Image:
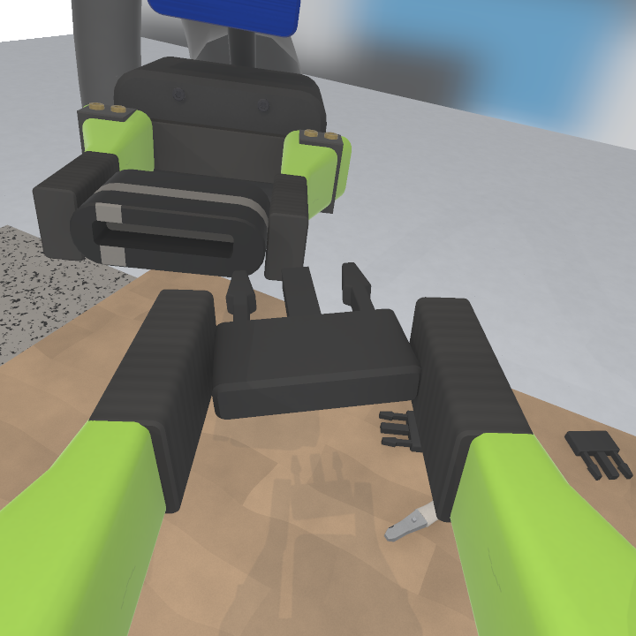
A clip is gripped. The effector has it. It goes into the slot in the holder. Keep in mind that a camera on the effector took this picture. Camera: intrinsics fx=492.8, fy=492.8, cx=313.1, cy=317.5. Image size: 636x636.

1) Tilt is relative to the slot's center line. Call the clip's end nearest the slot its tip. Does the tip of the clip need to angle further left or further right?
Further right

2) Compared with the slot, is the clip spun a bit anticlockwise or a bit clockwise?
anticlockwise

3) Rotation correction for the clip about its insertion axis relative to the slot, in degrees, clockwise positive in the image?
+8

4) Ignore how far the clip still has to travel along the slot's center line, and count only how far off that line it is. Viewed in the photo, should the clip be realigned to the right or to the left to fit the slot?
Left

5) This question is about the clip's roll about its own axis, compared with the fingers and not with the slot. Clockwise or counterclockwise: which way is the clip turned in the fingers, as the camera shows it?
counterclockwise
